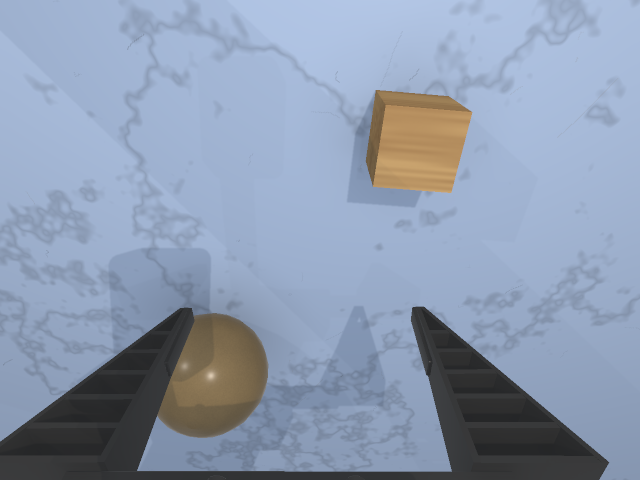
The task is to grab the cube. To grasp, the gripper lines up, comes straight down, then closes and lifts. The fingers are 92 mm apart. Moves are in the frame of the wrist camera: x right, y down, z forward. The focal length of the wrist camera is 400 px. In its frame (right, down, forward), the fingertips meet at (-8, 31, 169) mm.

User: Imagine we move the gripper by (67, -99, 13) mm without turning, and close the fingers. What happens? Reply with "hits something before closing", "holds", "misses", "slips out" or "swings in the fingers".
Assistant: slips out
